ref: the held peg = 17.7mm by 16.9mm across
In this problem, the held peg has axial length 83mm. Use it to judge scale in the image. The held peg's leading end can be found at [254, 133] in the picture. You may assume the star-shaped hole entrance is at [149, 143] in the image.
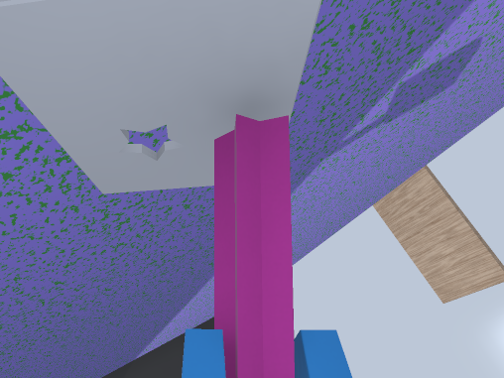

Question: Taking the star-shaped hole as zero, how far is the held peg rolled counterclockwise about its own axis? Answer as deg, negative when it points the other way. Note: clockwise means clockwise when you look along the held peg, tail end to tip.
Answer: -9
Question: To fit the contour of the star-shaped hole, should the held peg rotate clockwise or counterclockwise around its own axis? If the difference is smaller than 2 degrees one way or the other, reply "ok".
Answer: counterclockwise
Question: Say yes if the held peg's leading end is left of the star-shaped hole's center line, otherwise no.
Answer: no
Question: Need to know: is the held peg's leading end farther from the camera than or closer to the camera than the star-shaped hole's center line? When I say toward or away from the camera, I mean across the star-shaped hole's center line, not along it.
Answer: closer
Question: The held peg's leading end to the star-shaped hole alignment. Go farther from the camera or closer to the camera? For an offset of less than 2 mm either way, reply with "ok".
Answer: farther
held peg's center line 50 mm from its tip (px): [257, 356]
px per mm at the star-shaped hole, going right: 3.7
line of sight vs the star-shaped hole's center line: 61 degrees
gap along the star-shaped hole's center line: 0.62 cm
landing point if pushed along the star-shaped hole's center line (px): [253, 108]
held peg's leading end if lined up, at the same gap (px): [150, 165]
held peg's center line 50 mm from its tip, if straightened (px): [266, 356]
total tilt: 2 degrees
